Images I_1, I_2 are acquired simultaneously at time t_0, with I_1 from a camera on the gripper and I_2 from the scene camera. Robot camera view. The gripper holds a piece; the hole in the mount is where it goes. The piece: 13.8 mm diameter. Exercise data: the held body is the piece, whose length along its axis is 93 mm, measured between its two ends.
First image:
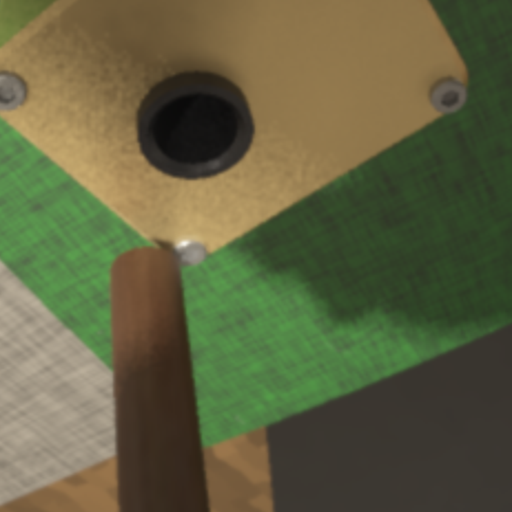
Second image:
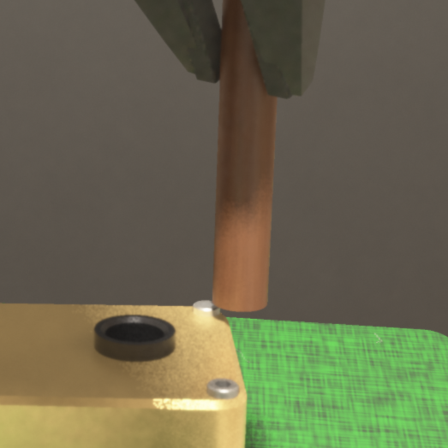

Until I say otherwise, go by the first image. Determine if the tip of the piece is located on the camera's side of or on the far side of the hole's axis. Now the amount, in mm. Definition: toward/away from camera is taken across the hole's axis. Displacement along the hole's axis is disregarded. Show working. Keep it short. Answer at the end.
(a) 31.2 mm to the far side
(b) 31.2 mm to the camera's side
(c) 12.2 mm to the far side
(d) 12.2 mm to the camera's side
The first image: tip at (145, 272), hole at (196, 134)
The second image: tip at (239, 302), hole at (134, 329)
Let g be the gap along the axis, d the offset away from the first image's camera, and s the offset to the right in the first image
s ≈ -11.9 mm
In the first image it looks 24.4 mm out along the axis: 0.58 g + 0.81 d + 0.07 s = 24.4
In the second image it looks 7.5 mm out along the axis: 0.93 g + 0.32 d + 0.2 s = 7.5
Solving: g = -0.1 mm, d = 31.2 mm
Final answer: a
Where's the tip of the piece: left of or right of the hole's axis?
Left
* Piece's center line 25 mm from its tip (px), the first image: (153, 375)
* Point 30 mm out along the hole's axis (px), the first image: (219, 260)
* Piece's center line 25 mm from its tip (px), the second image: (243, 207)
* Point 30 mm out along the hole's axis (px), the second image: (136, 208)
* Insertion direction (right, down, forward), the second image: [0.01, 0.96, 0.27]
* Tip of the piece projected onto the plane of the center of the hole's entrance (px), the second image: (239, 302)
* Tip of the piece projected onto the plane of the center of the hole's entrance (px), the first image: (145, 271)
